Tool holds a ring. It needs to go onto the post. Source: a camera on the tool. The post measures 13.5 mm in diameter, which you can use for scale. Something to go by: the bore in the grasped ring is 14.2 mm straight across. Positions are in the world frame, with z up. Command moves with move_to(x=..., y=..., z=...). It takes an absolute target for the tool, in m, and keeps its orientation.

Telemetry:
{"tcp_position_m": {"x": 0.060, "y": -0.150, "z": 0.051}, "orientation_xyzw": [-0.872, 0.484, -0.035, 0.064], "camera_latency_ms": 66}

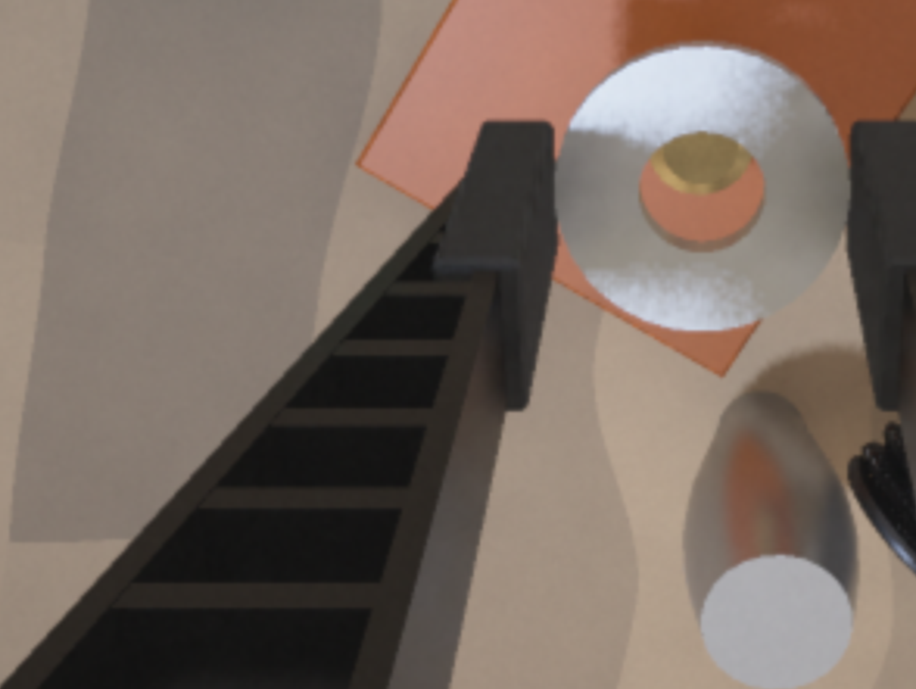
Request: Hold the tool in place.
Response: move_to(x=0.060, y=-0.150, z=0.051)
